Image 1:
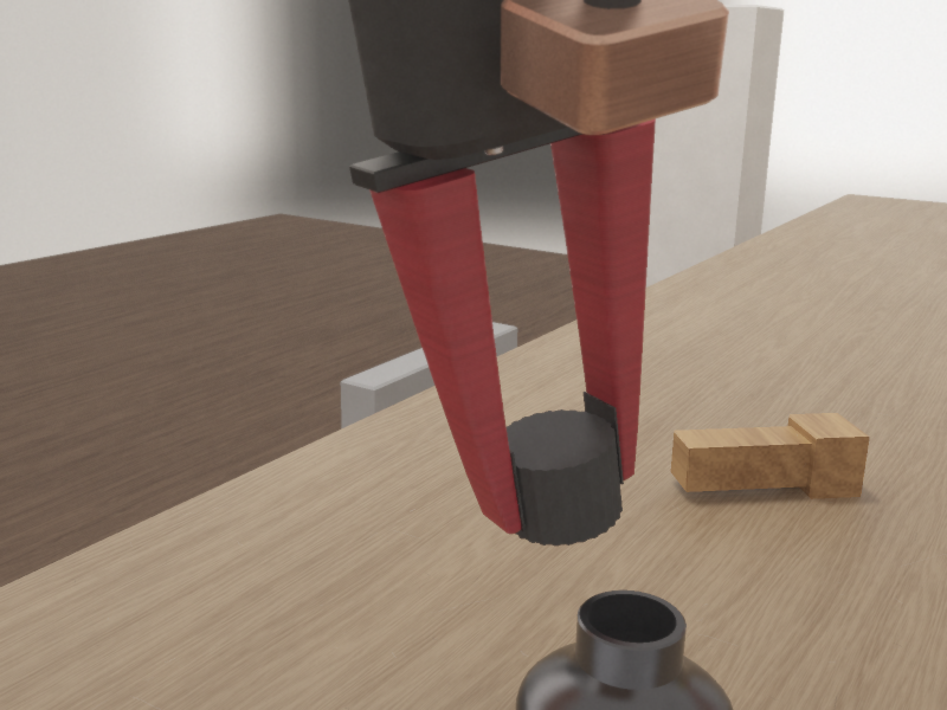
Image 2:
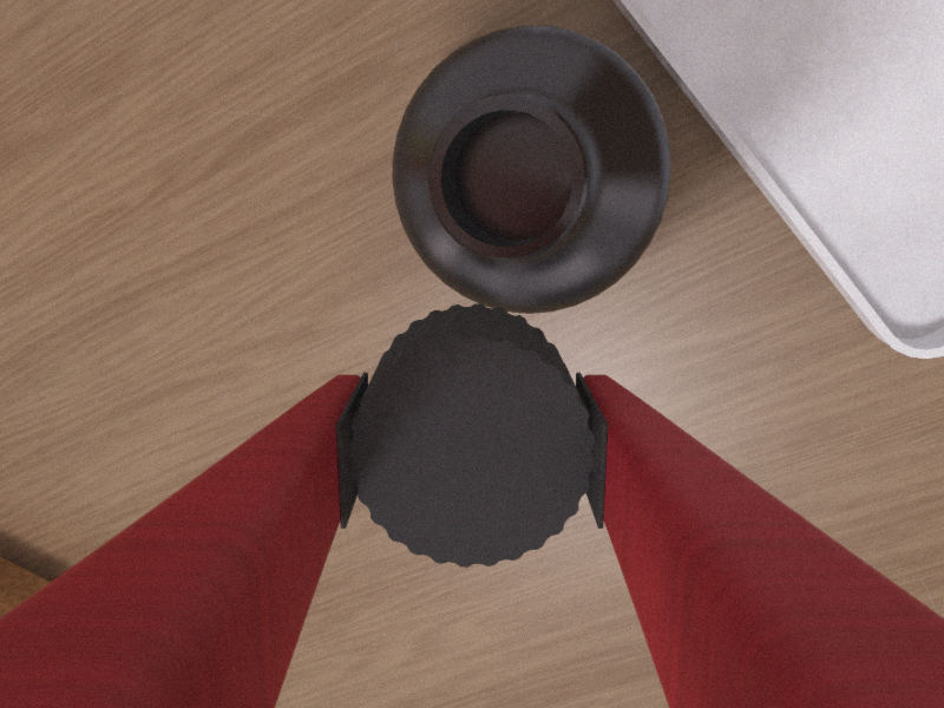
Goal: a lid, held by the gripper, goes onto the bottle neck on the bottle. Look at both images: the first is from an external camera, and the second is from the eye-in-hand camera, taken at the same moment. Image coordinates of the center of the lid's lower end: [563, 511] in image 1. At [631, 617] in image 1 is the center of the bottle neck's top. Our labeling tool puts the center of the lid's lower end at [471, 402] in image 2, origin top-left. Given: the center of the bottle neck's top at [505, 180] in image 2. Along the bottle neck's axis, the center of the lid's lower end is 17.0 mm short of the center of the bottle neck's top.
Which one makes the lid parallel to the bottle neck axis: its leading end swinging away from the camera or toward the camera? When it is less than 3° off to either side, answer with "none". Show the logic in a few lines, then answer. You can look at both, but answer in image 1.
Leading end at [563, 511]
20 mm back along its center line: [556, 461]
If it were straight, that would be at [565, 458]
The difference has a component of 3.1 px toward the camera
At about 1.17 px/mm, that's 3.1 / 1.17 = 2.6 mm
Its rear end leans asin(2.6 / 20) = 7° that way, so its leading end points away from the camera
Answer: toward

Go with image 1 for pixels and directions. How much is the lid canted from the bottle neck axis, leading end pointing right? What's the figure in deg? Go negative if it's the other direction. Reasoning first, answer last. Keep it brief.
Leading end at [563, 511]
20 mm back along its center line: [556, 461]
If it were straight, that would be at [565, 458]
The difference has a component of 8.5 px left
At about 2.93 px/mm, that's 8.5 / 2.93 = 2.9 mm
Its rear end leans asin(2.9 / 20) = 8° that way, so its leading end points right
Answer: 8

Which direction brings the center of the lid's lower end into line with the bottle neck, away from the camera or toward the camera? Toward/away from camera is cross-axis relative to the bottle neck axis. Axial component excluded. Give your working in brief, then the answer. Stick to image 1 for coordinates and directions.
Leading end at [563, 511], bottle neck at [631, 617]
Gap along the axis ≈ 17.0 mm
Pushed straight on, it lands at [561, 554]
Its miss has a component of 56.1 px away from the camera
Scale that way ≈ 1.53 px/mm
Offset = 56.1 / 1.53 = 36.7 mm
Answer: toward

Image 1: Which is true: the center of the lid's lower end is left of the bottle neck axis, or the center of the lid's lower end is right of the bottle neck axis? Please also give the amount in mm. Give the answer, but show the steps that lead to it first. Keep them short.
Leading end at [563, 511], bottle neck at [631, 617]
Gap along the axis ≈ 17.0 mm
Pushed straight on, it lands at [561, 554]
Its miss has a component of 73.8 px left
Scale that way ≈ 3.01 px/mm
Offset = 73.8 / 3.01 = 24.5 mm
Answer: 24.5 mm left
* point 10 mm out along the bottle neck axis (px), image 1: [633, 589]
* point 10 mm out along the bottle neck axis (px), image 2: [497, 181]
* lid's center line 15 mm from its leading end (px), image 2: [471, 427]
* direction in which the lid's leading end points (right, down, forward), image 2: [0.00, -0.24, 0.97]
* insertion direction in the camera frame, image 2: [0.20, -0.25, 0.95]
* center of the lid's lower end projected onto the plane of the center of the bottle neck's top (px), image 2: [486, 379]
